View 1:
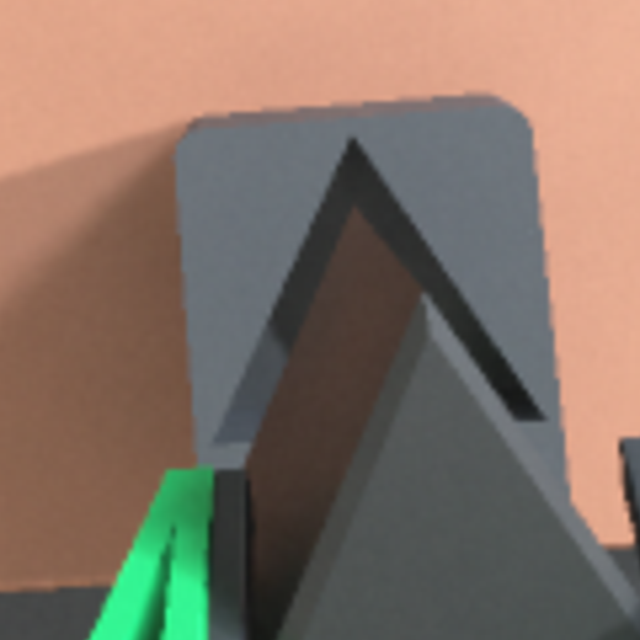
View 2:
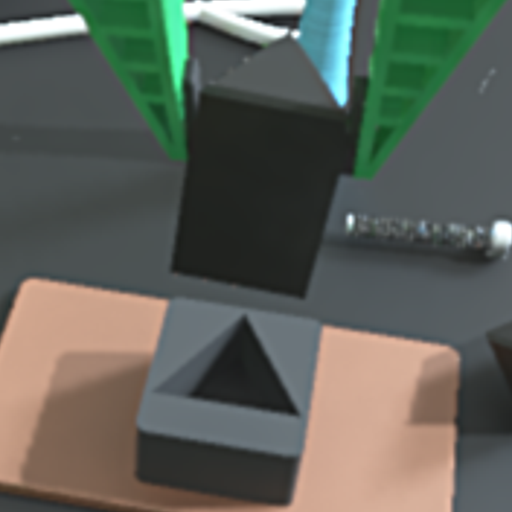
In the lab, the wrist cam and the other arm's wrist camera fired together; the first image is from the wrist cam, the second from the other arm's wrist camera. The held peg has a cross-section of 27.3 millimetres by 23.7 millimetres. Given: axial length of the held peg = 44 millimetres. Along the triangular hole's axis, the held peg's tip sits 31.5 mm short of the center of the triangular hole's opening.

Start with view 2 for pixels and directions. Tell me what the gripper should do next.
Swing the held peg's back end 4° left, pivoting on its tip. Then guide it straight in.
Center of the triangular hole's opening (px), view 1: [369, 331]
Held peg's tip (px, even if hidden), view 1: [372, 397]
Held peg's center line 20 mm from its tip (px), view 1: [403, 458]
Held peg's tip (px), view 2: [241, 263]
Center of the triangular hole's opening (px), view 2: [232, 372]
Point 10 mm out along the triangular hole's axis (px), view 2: [237, 341]
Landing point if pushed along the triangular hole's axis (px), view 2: [228, 370]
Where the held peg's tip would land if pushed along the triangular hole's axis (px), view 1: [357, 326]
